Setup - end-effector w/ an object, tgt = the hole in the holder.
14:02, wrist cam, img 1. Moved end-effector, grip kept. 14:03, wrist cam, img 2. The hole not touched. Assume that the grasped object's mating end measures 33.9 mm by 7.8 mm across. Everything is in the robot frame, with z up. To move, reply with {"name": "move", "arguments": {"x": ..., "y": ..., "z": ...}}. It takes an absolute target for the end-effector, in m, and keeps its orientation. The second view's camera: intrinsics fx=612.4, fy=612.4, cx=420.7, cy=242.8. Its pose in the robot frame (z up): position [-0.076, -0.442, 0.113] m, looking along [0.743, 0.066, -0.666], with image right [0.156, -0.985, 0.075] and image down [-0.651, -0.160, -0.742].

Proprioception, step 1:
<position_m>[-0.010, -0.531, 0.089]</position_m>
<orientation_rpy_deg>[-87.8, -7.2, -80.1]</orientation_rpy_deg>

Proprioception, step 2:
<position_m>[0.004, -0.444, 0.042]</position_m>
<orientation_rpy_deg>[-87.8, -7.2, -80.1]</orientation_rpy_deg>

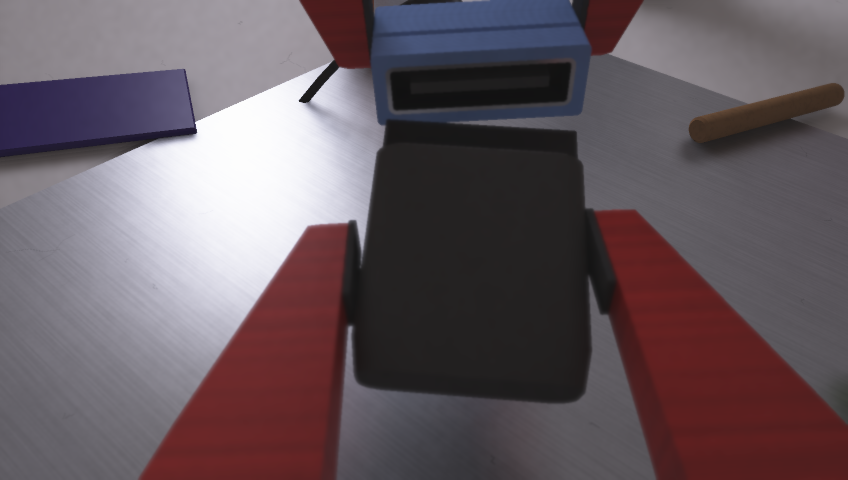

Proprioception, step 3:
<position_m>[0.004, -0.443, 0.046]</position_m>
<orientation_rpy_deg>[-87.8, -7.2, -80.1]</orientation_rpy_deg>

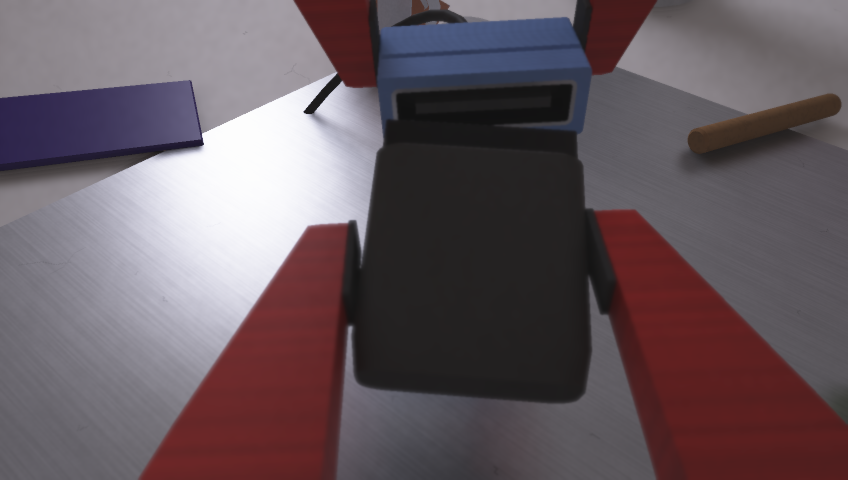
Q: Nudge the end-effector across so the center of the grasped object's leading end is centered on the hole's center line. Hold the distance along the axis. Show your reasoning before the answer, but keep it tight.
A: Now at [0.004, -0.443, 0.046]
Move by [0.000, -0.002, -0.001]
x: 0.004 + 0.000 = 0.004
y: -0.443 - 0.002 = -0.445
z: 0.046 - 0.001 = 0.045
Answer: {"name": "move", "arguments": {"x": 0.004, "y": -0.445, "z": 0.045}}

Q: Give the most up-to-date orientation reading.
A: [-87.8, -7.2, -80.1]

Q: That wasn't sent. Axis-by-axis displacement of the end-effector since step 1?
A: [0.014, 0.088, -0.043]
